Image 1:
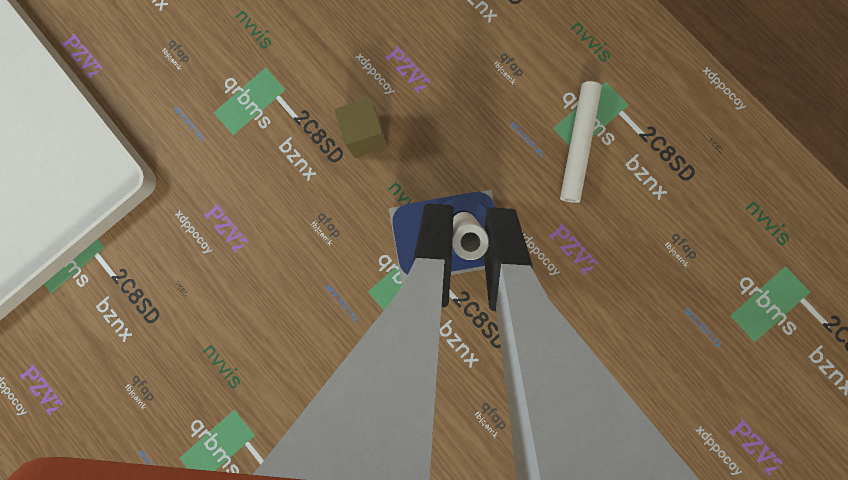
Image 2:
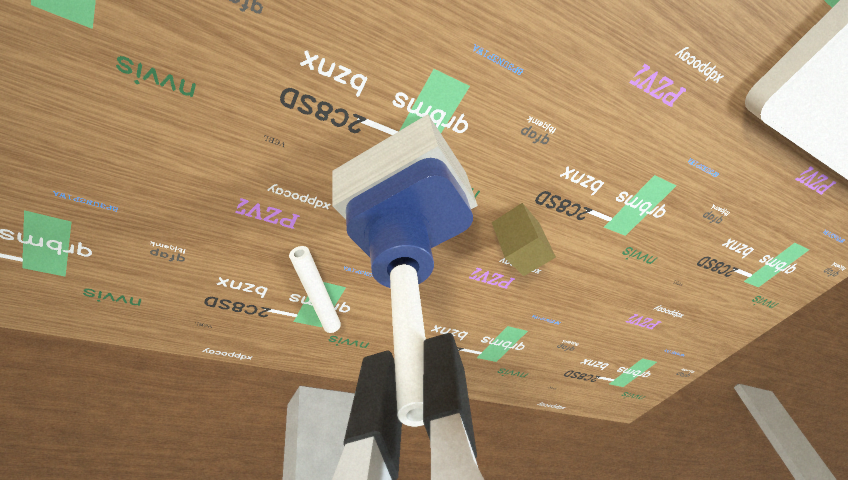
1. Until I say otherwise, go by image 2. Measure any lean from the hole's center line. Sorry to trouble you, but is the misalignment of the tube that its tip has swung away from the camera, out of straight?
Yes
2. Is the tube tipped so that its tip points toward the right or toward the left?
Its tip points toward the right.
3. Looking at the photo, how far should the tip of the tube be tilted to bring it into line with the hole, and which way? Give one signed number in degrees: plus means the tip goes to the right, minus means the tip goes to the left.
-2°
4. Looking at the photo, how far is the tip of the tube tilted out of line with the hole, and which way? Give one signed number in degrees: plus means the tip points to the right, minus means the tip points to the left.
2°
